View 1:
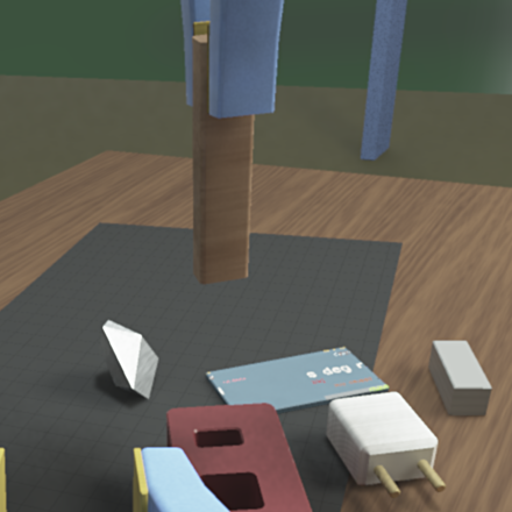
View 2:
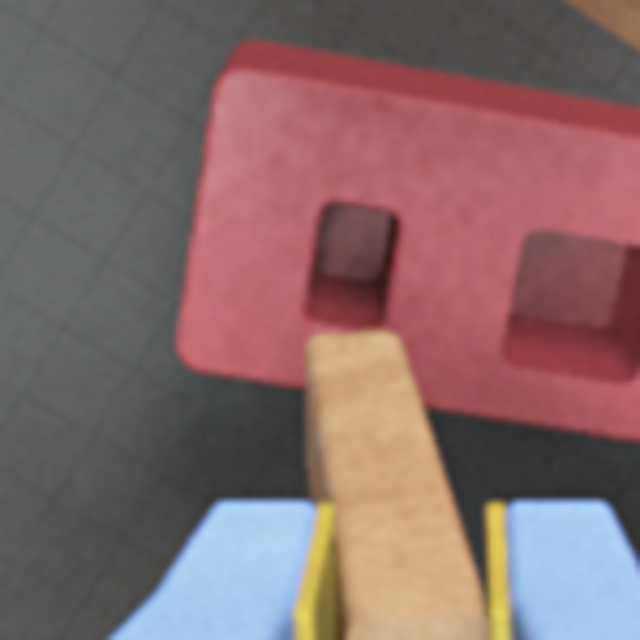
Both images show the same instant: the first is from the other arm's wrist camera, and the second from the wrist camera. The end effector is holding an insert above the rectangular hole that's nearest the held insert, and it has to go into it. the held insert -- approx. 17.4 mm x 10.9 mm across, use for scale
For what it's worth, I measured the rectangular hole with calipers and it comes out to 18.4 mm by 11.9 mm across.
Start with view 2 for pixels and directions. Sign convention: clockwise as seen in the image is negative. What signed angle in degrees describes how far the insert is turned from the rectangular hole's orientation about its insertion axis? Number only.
10
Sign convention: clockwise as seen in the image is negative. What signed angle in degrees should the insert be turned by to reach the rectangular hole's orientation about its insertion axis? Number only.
-10
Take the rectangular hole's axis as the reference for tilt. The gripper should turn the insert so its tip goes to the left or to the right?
So the tip goes to the right.
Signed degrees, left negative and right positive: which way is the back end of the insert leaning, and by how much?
+4°
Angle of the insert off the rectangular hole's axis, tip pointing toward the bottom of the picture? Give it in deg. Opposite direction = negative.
-1
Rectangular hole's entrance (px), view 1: (218, 437)
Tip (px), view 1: (220, 274)
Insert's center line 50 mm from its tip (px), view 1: (222, 131)
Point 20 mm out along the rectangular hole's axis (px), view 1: (218, 394)
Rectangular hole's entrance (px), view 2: (352, 269)
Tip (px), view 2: (354, 408)
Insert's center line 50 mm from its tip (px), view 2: (391, 577)
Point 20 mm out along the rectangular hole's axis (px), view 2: (352, 302)
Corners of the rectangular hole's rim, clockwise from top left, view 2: (322, 202), (402, 216), (381, 335), (303, 322)
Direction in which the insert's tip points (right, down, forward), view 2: [-0.12, -0.29, 0.95]
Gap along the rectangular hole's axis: 70.3 mm
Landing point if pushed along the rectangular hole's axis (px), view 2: (353, 269)
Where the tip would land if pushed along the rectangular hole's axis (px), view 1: (218, 437)
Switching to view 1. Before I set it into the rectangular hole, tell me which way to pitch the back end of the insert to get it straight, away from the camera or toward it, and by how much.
Away from the camera by 4°
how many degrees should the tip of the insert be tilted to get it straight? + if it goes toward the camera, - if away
+4°
